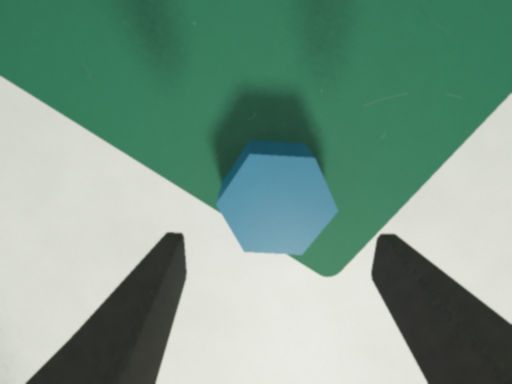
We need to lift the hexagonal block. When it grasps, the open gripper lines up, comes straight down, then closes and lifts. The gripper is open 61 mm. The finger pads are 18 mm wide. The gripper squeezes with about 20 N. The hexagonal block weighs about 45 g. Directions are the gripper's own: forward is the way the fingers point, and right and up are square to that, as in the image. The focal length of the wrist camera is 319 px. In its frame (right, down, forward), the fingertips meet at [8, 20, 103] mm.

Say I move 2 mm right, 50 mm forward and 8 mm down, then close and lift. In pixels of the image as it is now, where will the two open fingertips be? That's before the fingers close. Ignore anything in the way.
[210, 212] and [337, 213]

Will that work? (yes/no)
yes
